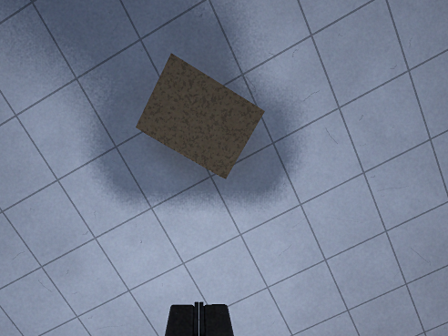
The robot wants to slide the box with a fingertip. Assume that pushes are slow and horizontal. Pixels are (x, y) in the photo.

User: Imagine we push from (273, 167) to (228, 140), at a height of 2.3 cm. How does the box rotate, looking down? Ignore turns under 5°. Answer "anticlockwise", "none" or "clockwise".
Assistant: none
